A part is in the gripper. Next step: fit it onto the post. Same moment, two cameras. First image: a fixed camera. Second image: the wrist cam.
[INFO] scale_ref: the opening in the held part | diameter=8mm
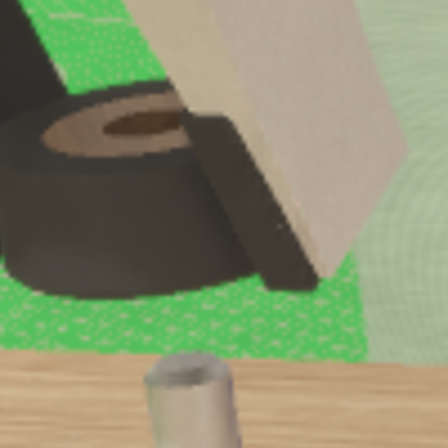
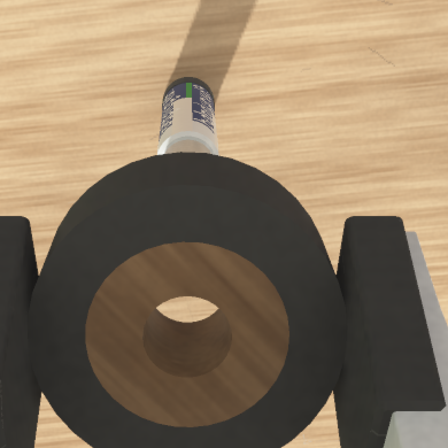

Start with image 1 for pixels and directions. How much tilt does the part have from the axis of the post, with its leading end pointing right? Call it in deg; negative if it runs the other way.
0
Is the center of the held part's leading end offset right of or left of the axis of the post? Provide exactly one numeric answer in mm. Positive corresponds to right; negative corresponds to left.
0.0
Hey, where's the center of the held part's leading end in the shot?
(167, 249)
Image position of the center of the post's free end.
(184, 360)
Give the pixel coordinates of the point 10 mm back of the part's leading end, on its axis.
(150, 136)
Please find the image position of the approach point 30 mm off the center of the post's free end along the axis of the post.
(132, 23)
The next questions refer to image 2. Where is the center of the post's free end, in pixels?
(187, 248)
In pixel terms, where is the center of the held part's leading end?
(187, 286)
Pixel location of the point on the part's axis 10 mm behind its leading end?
(187, 331)
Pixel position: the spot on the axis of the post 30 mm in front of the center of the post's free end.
(187, 387)
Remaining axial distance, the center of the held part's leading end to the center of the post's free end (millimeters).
10.1 mm
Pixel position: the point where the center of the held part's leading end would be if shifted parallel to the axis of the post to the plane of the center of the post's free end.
(187, 248)
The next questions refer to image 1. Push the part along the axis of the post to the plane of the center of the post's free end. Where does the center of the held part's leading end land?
(184, 360)
